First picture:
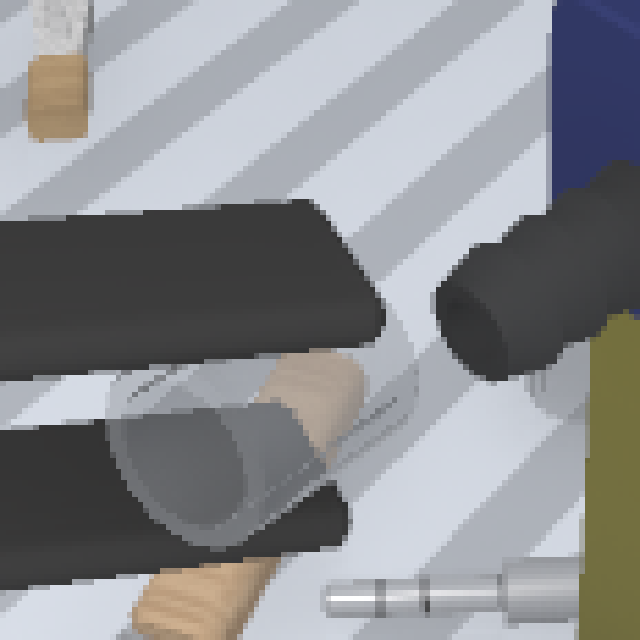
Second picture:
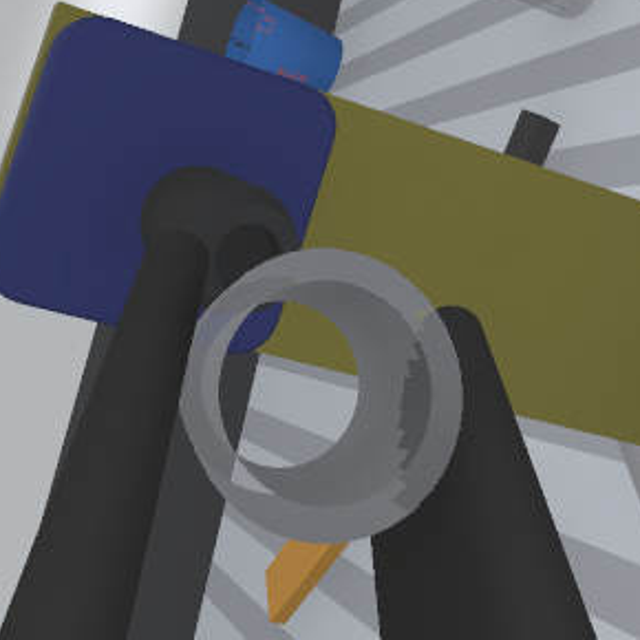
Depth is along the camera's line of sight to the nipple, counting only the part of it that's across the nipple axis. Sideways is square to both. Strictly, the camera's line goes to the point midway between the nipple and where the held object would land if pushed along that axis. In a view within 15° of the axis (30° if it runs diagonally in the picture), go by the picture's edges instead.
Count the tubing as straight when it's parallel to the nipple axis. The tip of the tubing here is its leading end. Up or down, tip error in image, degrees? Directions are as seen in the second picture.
Down 17°
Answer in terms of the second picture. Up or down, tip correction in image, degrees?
Up 17°
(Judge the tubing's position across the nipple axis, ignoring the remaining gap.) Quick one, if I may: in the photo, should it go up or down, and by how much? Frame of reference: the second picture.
Up, 10.8 mm
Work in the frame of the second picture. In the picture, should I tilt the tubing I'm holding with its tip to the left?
Yes
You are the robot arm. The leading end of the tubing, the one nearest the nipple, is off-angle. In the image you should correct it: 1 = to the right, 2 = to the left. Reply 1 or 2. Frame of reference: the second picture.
2
